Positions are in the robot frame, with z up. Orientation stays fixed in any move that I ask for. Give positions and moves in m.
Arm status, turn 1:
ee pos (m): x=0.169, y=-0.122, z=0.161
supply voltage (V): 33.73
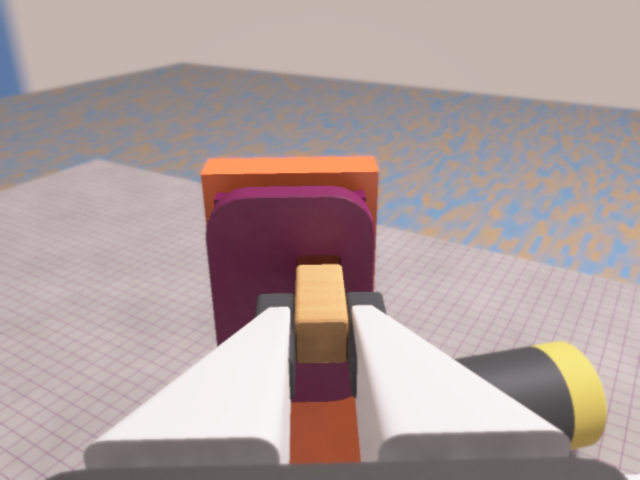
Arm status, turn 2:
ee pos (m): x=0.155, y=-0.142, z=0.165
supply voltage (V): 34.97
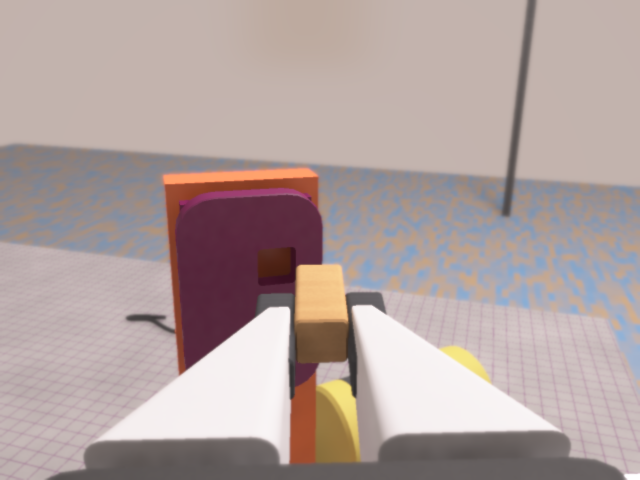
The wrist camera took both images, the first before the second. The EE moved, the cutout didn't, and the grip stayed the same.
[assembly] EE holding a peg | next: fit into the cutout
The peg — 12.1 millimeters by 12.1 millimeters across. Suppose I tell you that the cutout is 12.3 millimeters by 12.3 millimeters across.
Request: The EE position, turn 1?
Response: x=0.169, y=-0.122, z=0.161

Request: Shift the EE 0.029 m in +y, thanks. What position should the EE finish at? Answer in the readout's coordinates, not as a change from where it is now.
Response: x=0.155, y=-0.113, z=0.165
